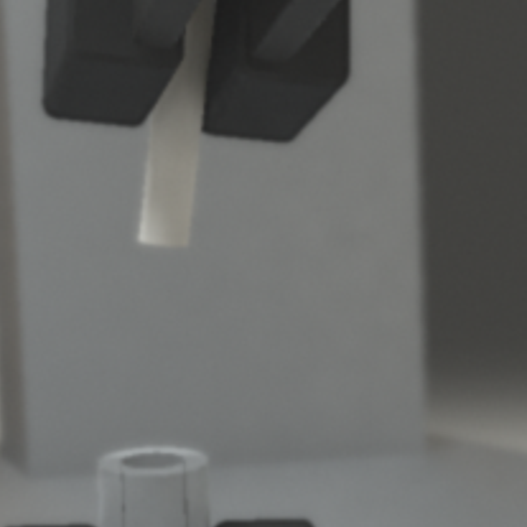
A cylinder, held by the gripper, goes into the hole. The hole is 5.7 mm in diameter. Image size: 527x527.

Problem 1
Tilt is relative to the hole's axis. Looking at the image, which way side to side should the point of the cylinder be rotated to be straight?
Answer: Right
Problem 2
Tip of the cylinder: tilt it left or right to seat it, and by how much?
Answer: Right by 8.1°
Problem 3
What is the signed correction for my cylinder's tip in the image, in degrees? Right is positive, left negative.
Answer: 8.1°
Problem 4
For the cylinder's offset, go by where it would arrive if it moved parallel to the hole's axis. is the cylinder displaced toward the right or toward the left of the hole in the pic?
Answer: toward the right
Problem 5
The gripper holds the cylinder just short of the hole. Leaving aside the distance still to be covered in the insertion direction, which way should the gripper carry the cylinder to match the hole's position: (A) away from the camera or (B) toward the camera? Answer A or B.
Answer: B
